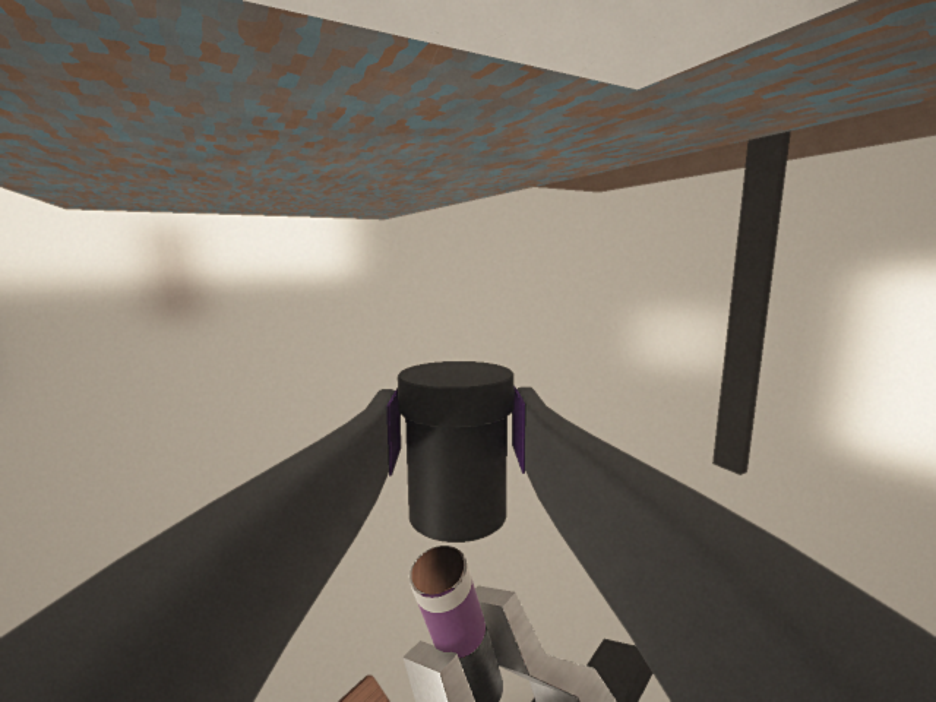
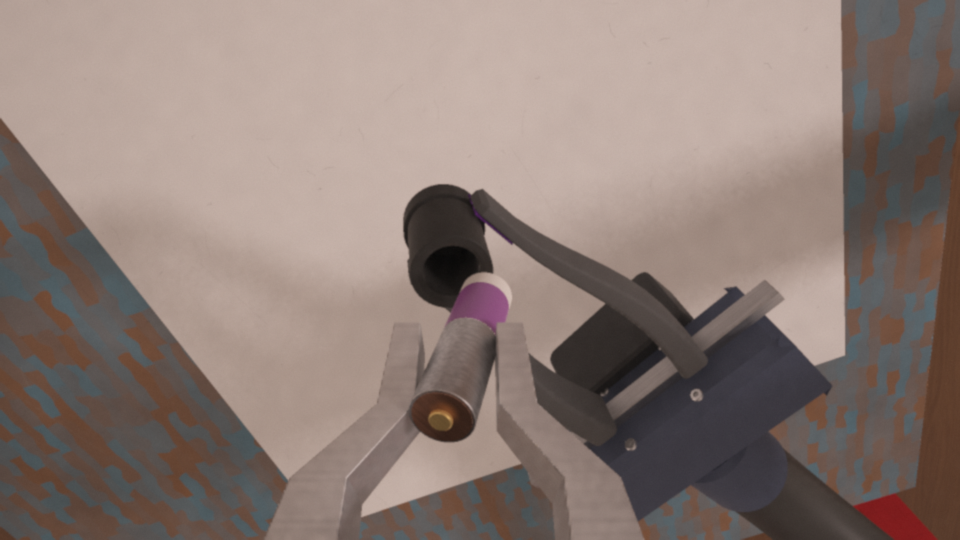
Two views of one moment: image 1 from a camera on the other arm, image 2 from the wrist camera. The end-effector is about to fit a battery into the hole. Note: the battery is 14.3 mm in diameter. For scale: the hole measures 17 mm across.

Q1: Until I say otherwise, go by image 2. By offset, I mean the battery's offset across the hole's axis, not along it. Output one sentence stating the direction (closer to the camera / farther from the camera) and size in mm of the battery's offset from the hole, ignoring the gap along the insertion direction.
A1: The battery is 3.3 mm farther from the camera.
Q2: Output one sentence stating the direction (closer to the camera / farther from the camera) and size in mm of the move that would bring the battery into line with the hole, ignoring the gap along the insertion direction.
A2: Move it 3.3 mm closer to the camera.
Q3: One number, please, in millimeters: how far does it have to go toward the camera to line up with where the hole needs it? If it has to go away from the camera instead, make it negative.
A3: +3.3 mm
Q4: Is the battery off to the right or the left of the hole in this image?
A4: The right
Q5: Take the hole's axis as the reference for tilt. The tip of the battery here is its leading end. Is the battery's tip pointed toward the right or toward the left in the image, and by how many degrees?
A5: Toward the right, 18.2°
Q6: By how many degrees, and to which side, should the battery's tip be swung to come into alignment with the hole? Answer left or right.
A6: 18.2 degrees, left
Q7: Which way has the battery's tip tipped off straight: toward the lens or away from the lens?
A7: Away from the lens, by 4.9°.
